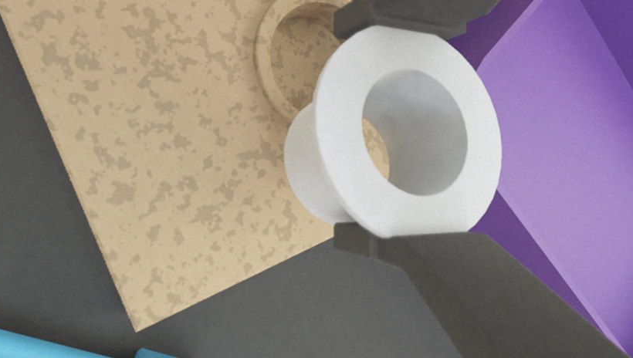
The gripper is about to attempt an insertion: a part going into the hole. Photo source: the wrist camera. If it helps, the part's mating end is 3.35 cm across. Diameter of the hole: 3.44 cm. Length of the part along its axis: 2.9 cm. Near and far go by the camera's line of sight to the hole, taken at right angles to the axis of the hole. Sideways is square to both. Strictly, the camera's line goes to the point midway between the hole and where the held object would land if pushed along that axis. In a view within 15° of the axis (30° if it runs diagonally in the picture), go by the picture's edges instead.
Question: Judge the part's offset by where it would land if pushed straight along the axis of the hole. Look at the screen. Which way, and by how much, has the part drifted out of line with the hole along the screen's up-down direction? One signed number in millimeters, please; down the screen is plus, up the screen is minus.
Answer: +26.4 mm
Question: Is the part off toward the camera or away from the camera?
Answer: toward the camera
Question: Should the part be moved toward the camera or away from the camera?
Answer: away from the camera
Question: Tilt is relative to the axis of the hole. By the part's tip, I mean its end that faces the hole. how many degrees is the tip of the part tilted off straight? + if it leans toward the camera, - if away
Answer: +3°
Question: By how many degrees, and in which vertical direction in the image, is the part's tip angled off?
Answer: 7° down
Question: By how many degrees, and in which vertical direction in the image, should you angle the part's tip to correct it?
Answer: 7° up
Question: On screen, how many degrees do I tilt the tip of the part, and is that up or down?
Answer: 7°, up
